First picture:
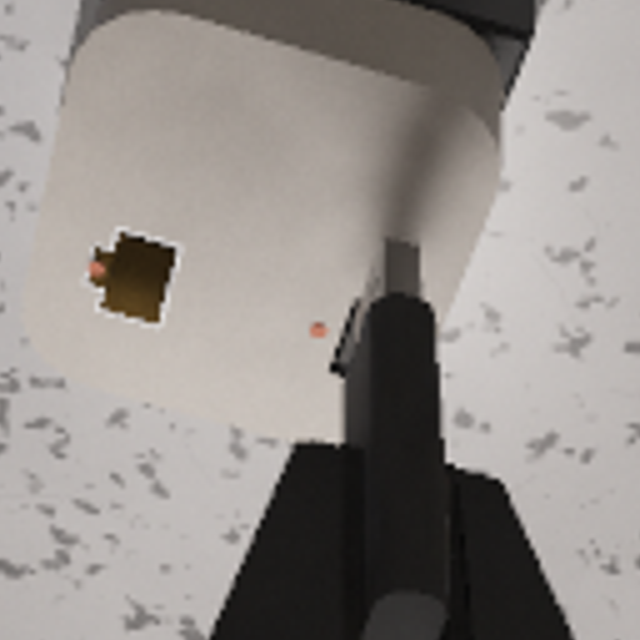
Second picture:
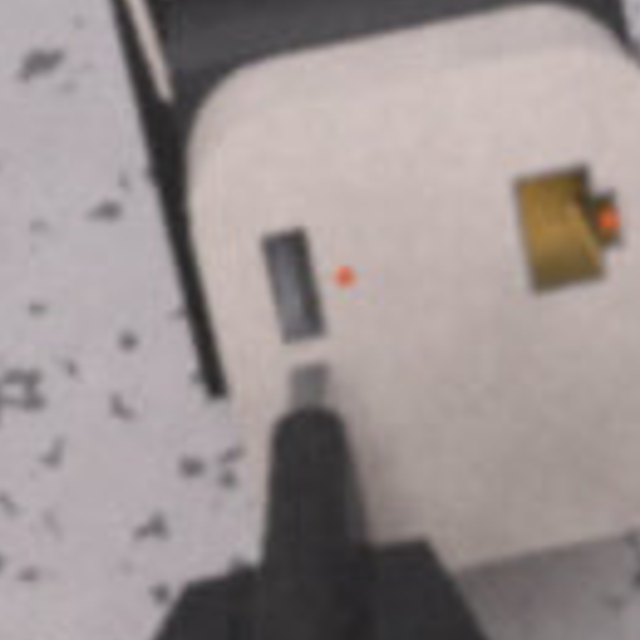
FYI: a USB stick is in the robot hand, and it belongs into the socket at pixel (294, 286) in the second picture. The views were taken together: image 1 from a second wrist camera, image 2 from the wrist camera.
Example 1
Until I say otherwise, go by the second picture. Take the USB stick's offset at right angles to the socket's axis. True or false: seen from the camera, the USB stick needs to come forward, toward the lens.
True
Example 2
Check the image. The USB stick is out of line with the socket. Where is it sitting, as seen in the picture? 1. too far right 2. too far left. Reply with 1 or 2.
1
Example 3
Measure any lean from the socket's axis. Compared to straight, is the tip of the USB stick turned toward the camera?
Yes
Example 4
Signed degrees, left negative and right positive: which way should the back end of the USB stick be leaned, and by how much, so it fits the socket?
+5°
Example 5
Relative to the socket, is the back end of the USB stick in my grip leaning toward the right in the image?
No
